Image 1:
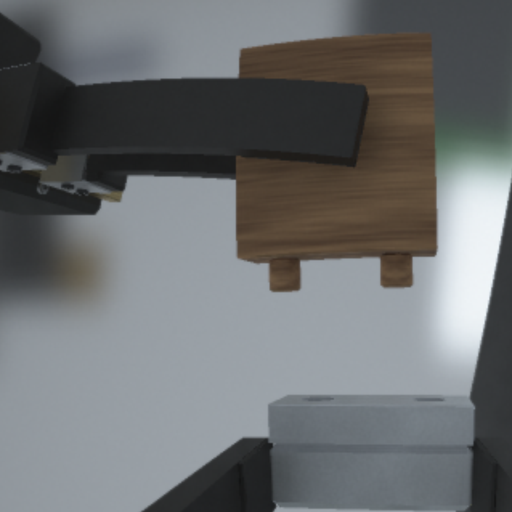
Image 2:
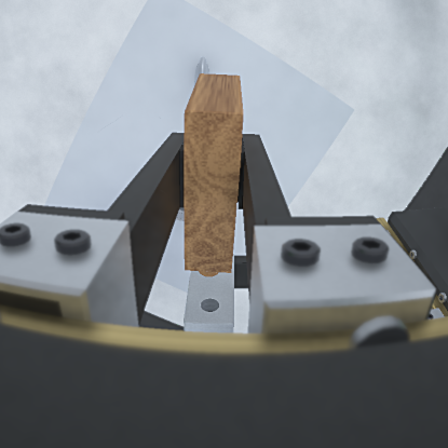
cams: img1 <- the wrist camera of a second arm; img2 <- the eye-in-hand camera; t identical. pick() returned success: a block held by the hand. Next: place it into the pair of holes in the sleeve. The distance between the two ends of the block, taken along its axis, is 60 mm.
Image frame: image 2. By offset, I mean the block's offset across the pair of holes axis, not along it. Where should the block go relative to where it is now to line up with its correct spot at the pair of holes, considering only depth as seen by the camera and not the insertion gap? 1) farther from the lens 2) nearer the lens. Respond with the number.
1
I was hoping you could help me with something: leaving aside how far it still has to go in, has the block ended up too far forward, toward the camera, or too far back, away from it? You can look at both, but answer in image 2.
forward
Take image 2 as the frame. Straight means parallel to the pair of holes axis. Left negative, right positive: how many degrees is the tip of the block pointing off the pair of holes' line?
-2°
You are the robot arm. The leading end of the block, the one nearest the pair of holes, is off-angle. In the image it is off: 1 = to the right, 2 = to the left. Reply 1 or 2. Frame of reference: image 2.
2
